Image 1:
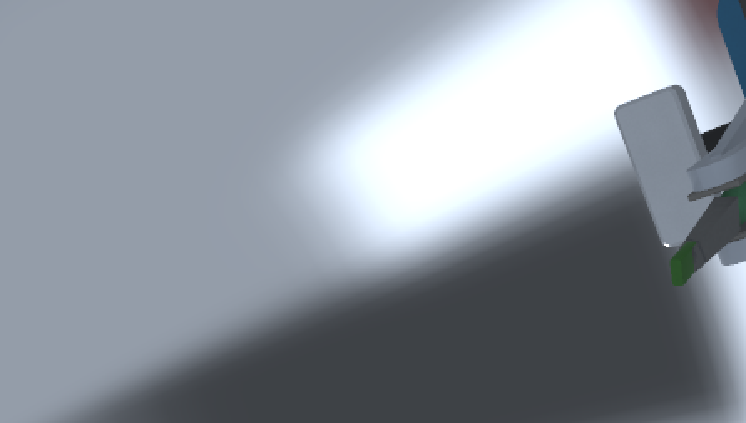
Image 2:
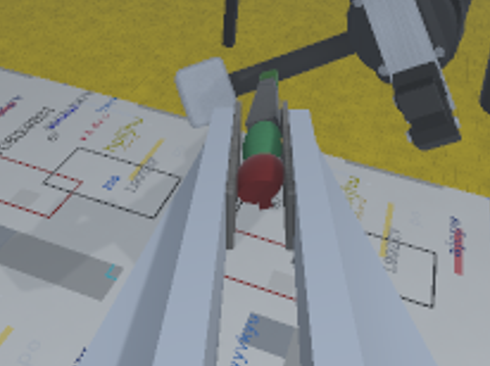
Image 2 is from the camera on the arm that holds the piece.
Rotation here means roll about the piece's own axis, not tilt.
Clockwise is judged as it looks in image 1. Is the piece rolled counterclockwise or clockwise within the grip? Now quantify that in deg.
17 deg clockwise
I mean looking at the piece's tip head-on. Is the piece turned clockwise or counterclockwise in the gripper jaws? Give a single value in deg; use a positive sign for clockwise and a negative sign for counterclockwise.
17
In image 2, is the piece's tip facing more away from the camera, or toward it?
Away
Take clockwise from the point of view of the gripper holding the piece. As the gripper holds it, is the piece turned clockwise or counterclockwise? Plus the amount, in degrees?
17 deg counterclockwise
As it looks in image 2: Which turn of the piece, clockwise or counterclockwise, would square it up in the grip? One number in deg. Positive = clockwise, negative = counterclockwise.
17
